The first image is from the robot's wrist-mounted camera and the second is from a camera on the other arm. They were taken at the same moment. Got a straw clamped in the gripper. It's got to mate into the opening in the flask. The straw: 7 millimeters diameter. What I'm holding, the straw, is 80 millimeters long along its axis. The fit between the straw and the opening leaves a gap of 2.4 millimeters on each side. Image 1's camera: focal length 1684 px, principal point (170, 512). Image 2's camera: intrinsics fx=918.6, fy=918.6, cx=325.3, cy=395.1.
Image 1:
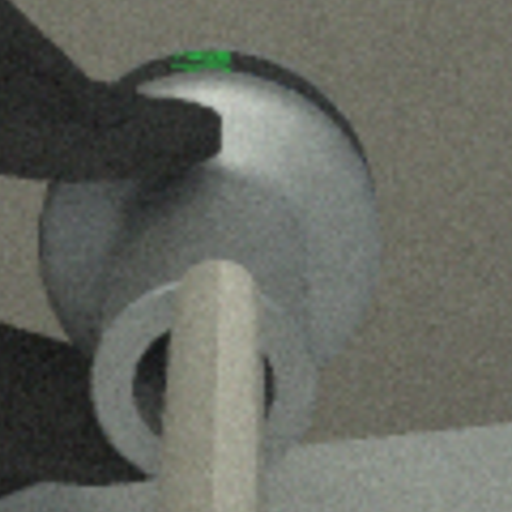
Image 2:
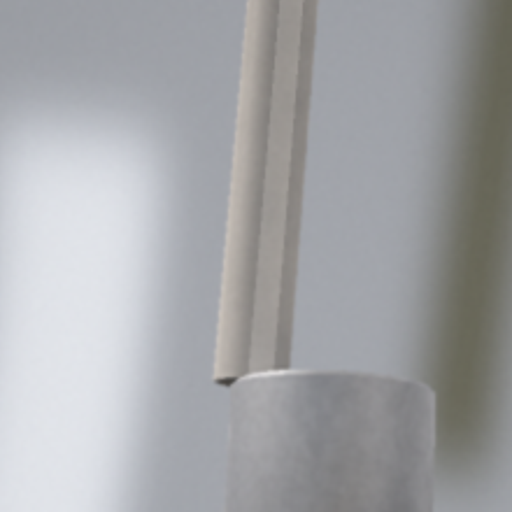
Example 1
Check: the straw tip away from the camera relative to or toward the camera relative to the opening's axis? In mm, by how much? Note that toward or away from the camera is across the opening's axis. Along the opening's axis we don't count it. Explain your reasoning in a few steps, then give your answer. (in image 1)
Image 1: tip at (217, 301), opening at (203, 388)
Image 2: tip at (251, 384), opening at (333, 388)
Let g be the gap along the axis, d the offset away from image 1's camera, and s the offset to the right in image 1
s ≈ 0.9 mm
In image 1 it looks -7.0 mm out along the axis: 0.39 g + 0.92 d - 0.01 s = -7.0
In image 2 it looks 0.1 mm out along the axis: 0.99 g + 0.01 d - 0.17 s = 0.1
Solving: g = 0.3 mm, d = -7.7 mm
=> toward, 7.7 mm
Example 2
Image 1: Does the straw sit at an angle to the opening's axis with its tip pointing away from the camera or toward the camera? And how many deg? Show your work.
If it were straight, the straw would be seen about 20° from end-on
It's seen about 22° from end-on
Its tail end leans 22 - 20 = 2° away from the camera, so its tip points toward the camera
=> toward, 2 degrees
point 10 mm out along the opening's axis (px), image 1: (201, 439)
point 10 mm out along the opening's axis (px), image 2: (337, 282)
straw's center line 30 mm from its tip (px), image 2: (276, 82)
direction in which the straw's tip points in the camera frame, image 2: [-0.07, 0.98, -0.16]
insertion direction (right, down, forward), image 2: [-0.04, 0.99, -0.16]
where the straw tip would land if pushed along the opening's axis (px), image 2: (250, 387)
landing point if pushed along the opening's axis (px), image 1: (217, 300)
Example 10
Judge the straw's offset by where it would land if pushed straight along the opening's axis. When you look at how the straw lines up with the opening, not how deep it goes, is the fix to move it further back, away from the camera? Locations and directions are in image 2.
No
